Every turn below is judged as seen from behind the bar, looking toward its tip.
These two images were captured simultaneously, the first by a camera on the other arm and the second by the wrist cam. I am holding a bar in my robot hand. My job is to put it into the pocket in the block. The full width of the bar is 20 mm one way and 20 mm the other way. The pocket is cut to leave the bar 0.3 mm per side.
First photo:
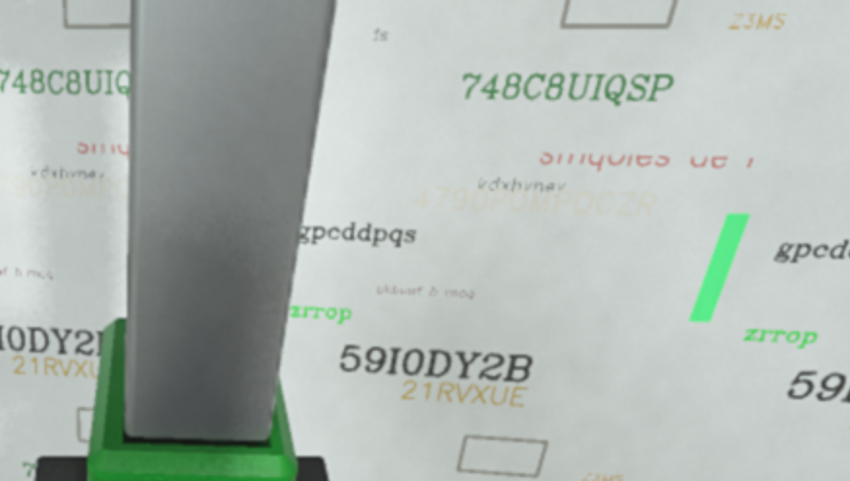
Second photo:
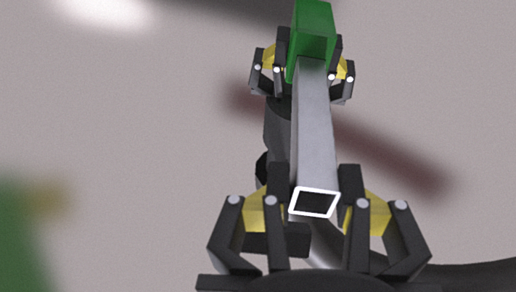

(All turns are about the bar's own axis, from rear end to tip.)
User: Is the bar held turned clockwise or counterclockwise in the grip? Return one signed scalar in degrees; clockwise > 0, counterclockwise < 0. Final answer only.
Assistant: 9
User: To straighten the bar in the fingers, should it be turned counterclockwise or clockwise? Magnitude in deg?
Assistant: Counterclockwise, 9°
